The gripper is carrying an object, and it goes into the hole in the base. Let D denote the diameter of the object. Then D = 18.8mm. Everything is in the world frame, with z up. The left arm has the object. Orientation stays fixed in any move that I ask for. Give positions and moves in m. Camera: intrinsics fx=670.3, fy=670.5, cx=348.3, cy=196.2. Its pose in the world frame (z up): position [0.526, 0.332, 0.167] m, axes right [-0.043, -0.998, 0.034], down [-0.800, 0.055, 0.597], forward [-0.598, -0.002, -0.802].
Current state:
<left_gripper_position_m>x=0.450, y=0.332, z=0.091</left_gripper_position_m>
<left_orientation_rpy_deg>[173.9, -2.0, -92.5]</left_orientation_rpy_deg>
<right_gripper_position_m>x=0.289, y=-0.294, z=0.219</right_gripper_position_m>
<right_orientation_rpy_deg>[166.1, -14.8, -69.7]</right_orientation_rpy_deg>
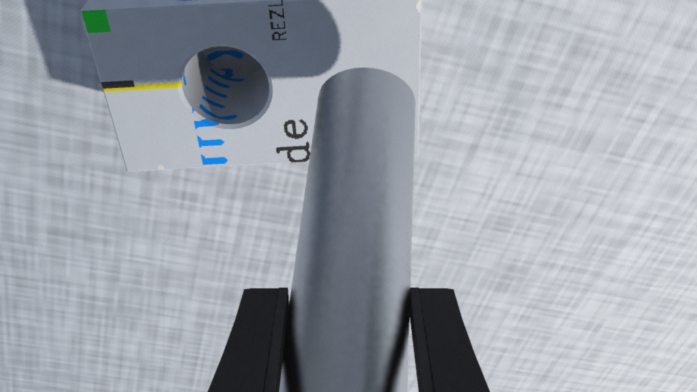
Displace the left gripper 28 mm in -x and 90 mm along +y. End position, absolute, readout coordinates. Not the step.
x=0.422, y=0.422, z=0.091
